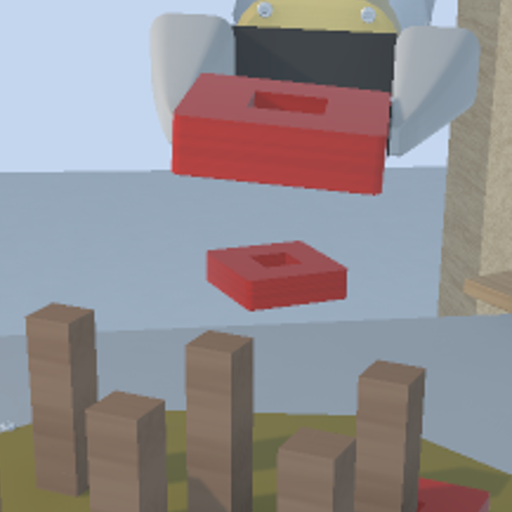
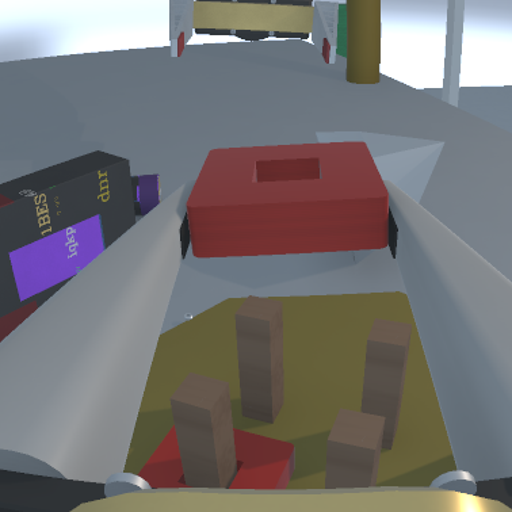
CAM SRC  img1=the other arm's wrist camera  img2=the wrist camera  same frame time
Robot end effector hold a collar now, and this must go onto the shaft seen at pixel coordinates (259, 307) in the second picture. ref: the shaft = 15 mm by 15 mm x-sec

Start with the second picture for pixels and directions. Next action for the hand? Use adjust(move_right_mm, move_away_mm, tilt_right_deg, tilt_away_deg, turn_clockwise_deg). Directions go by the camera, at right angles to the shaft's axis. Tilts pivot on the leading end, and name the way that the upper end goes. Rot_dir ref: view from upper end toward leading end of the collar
adjust(-11.2, 42.0, 3, -2, 19)
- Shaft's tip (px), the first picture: (317, 442)
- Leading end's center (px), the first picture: (284, 159)
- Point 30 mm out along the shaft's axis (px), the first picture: (321, 328)
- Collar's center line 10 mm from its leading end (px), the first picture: (287, 120)
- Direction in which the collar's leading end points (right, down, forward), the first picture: [-0.10, 0.89, 0.45]
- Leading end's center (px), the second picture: (289, 215)
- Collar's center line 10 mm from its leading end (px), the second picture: (288, 183)
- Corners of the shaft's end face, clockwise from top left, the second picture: (249, 295), (282, 301), (269, 321), (234, 313)
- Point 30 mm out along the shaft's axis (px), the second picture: (256, 242)
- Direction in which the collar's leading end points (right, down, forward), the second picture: [0.05, 0.94, 0.34]
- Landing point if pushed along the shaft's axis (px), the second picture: (290, 373)
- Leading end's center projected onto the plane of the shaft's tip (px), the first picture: (281, 379)
